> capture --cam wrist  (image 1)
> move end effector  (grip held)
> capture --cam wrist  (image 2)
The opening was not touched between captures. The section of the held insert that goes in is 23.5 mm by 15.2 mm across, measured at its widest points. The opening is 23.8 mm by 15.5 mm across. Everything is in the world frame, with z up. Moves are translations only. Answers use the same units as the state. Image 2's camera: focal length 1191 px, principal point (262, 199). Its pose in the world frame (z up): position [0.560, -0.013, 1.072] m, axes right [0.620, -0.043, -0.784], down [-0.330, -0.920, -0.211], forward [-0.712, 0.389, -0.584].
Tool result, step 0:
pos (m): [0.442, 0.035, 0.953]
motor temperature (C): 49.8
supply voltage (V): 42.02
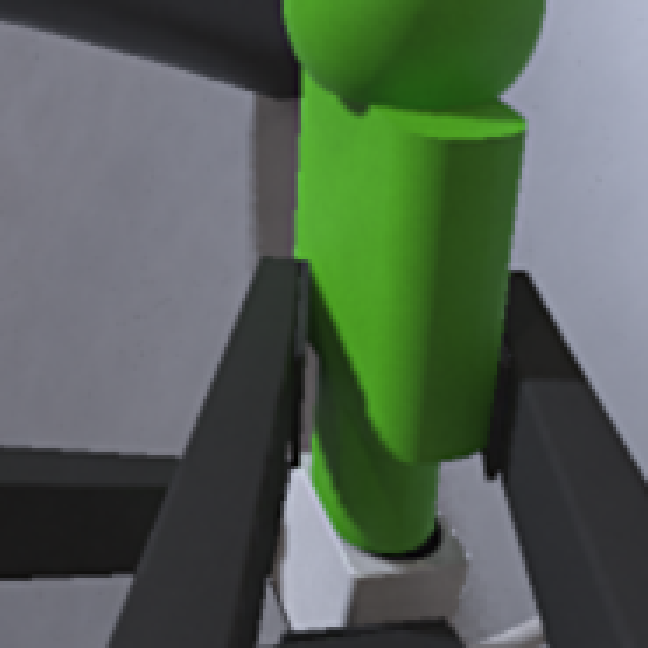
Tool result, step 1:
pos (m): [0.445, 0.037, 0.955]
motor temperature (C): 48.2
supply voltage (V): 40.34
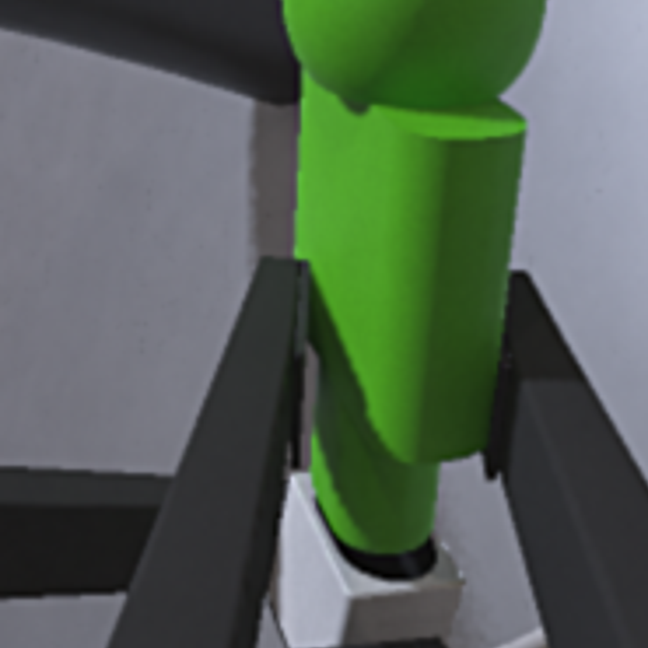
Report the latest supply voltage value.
40.34 V
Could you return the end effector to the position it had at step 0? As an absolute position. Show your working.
Now at [0.445, 0.037, 0.955]
Move by [-0.003, -0.002, -0.002]
x: 0.445 - 0.003 = 0.442
y: 0.037 - 0.002 = 0.035
z: 0.955 - 0.002 = 0.953
=> [0.442, 0.035, 0.953]
